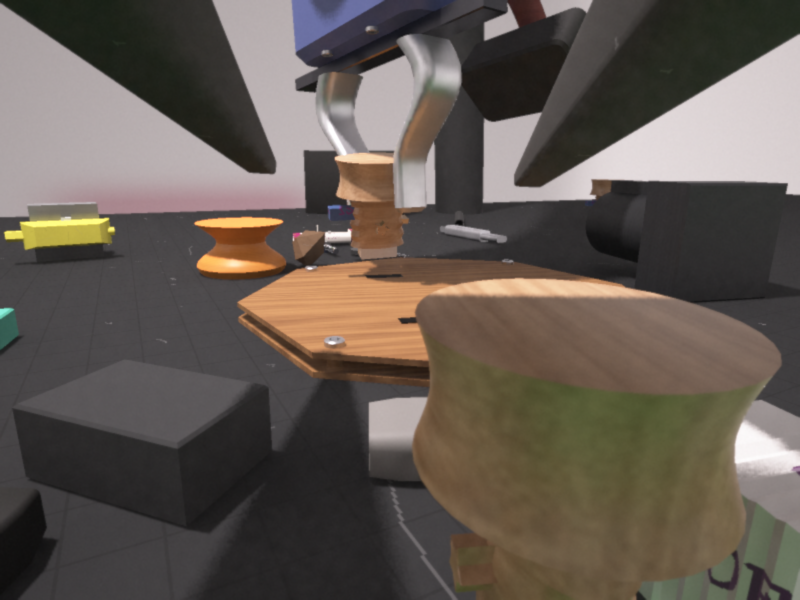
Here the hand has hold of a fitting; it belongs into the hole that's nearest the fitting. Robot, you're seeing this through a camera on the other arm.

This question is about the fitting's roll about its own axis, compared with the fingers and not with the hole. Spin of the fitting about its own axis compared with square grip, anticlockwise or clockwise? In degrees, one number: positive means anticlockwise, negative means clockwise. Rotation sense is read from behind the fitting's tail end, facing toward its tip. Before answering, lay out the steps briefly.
Across its tip, its midline runs from (360, 257) to (394, 254)
Square in the fingers, that would run from (363, 259) to (391, 252)
So it's rolled about 23° clockwise
So: -23
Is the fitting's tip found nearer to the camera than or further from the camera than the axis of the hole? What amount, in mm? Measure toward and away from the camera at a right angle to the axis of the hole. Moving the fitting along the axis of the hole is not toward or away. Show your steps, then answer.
Tip at (377, 255), hole at (384, 276)
Gap along the axis ≈ 9.0 mm
Pushed straight in, it lands at (377, 275)
Its miss has a component of 0.9 px further from the camera
Scale that way ≈ 0.47 px/mm
Offset = 0.9 / 0.47 = 1.9 mm
So: further, 1.9 mm
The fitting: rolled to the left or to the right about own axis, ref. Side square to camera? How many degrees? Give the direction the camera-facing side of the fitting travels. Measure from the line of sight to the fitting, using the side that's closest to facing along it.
right, 12°
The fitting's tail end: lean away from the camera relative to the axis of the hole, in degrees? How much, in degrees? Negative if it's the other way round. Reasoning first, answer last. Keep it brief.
If it were straight, the fitting would be seen about 80° from end-on
It's seen about 71° from end-on
Its tail end leans 80 - 71 = 9° nearer to the camera, so its tip points further from the camera
So: -9
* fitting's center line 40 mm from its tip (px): (376, 166)
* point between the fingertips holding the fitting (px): (385, 212)
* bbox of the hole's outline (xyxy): [364, 273, 403, 278]
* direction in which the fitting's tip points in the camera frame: [0.00, 0.92, 0.40]
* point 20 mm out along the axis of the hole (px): (384, 232)
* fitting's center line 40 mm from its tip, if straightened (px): (377, 165)
